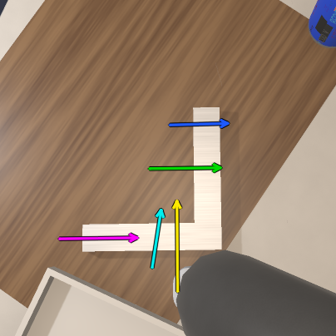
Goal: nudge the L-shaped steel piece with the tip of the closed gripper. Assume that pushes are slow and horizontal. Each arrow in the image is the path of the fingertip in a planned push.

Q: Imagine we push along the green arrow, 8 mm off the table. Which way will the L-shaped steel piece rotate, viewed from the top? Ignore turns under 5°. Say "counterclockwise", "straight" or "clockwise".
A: clockwise

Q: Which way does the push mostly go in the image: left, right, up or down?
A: right

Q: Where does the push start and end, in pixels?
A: From (149, 168) to (220, 167)
